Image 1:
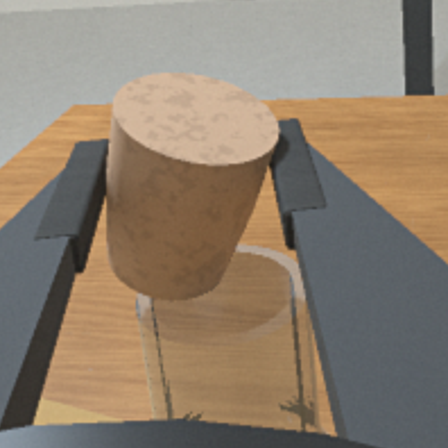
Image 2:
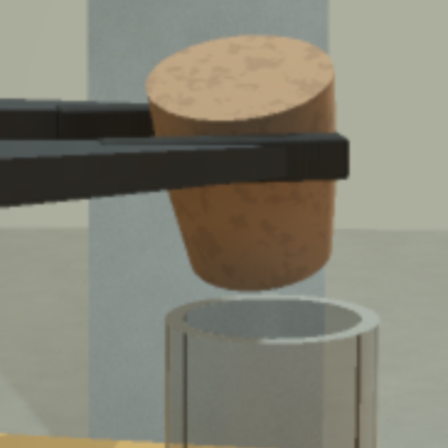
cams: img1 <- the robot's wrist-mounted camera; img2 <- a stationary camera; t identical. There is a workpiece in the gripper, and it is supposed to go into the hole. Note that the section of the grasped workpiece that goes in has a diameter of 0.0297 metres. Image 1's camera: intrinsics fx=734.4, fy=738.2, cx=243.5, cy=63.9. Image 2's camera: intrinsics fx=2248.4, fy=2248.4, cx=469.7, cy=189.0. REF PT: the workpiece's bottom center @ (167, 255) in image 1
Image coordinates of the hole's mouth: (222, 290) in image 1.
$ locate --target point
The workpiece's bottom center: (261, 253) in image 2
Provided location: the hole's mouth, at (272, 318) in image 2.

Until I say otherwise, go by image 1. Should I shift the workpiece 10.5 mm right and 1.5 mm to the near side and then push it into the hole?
Not yet. Tilt the workpiece's tail end 16° left and 13° to the far side, pivoting on its bottom. Then make that move, and guide it straight in.
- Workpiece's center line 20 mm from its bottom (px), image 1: (183, 177)
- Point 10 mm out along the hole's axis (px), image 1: (217, 247)
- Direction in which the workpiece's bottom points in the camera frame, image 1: [-0.21, 0.87, 0.44]
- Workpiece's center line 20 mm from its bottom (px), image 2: (249, 153)
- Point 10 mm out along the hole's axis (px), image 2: (273, 260)
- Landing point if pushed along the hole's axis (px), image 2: (260, 304)
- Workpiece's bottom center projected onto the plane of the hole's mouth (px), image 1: (172, 293)

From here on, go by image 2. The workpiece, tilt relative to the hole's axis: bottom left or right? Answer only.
Right

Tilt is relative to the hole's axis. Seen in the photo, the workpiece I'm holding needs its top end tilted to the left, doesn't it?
No
